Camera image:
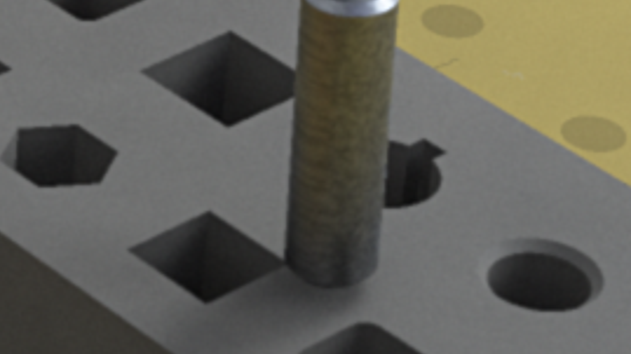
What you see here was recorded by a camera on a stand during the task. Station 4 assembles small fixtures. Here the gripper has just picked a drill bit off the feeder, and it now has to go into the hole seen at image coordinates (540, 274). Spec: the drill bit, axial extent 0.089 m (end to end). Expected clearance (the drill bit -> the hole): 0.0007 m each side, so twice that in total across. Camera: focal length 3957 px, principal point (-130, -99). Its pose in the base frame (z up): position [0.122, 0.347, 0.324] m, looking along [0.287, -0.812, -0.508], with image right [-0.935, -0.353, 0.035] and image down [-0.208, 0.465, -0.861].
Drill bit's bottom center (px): (330, 266)
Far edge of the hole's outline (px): (543, 244)
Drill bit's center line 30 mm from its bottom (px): (345, 55)
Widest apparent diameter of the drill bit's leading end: 75 px
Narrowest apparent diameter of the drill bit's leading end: 44 px
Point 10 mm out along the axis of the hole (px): (550, 206)
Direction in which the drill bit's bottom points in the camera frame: [0.00, 0.86, 0.51]
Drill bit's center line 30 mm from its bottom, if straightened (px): (355, 55)
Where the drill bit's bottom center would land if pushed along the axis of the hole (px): (329, 280)

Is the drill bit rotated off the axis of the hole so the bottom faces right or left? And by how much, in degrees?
Right, 2°

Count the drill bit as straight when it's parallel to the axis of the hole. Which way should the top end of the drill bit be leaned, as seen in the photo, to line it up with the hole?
Right

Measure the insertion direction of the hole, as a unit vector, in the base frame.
[0.00, 0.00, -1.00]

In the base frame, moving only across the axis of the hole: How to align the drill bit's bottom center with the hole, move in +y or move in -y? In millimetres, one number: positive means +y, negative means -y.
-11

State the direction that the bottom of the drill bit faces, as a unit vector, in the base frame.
[-0.03, -0.01, -1.00]

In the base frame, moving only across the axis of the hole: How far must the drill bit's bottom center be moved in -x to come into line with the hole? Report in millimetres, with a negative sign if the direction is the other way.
23

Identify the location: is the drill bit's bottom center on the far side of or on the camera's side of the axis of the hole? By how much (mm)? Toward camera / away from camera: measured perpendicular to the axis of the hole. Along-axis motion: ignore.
Camera's side, 8 mm

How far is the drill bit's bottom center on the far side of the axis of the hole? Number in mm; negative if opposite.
-8
